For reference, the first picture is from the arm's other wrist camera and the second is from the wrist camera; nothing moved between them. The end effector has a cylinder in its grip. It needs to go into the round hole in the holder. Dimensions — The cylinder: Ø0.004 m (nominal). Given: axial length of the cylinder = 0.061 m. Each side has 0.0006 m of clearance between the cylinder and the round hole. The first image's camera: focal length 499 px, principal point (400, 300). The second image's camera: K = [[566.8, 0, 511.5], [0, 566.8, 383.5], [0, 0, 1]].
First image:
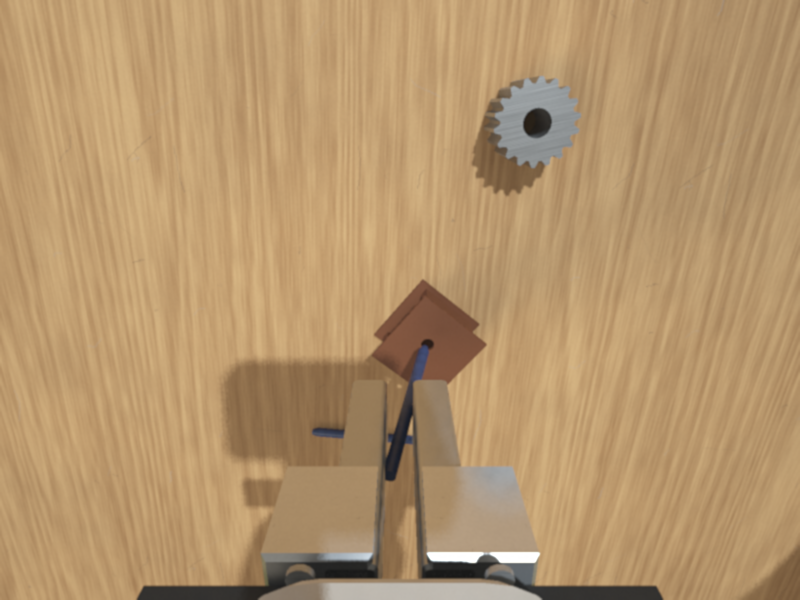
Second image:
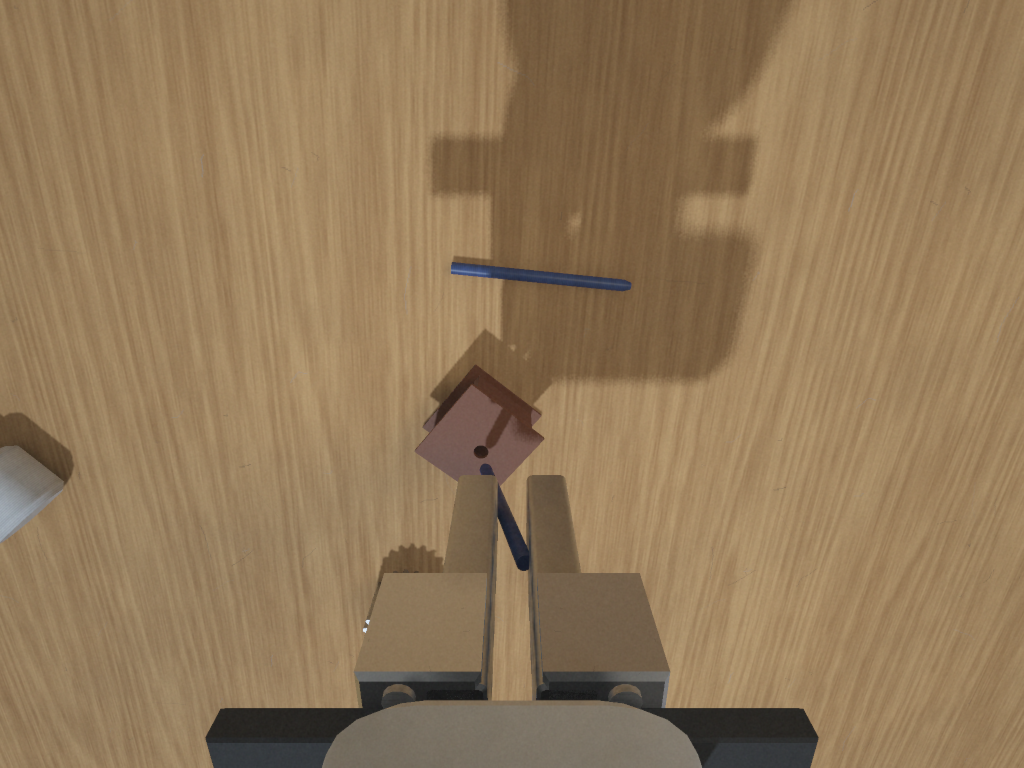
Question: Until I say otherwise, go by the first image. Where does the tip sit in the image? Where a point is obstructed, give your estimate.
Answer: (424, 348)

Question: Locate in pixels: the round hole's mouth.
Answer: (427, 344)

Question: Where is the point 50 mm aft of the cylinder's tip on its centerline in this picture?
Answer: (397, 446)

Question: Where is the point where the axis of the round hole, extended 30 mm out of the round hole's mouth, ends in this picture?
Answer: (432, 385)

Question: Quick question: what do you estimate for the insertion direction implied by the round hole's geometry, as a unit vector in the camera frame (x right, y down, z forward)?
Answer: [0.00, -0.37, 0.93]

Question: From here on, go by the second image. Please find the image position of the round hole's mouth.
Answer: (481, 452)

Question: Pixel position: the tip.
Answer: (484, 466)

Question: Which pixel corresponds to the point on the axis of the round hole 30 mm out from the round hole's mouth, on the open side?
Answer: (475, 500)

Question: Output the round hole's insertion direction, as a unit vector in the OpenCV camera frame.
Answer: [0.00, -0.37, 0.93]

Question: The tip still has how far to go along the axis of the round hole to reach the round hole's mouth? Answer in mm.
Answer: 7 mm

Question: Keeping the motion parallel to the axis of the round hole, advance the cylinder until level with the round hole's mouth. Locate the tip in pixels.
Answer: (485, 457)

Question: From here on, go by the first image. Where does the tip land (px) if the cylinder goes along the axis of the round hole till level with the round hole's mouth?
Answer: (423, 340)

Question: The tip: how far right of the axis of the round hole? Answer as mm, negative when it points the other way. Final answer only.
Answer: -1

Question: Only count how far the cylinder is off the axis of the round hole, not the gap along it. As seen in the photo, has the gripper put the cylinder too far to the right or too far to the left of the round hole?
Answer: It has put it too far to the left.

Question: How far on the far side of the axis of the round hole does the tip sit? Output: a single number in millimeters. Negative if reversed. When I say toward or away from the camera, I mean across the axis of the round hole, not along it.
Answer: -2

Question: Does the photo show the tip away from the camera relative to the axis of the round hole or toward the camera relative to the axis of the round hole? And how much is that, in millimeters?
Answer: Toward, 2 mm

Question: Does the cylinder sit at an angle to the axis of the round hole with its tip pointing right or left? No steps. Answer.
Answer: Right

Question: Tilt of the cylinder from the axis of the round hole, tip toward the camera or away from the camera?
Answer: Toward
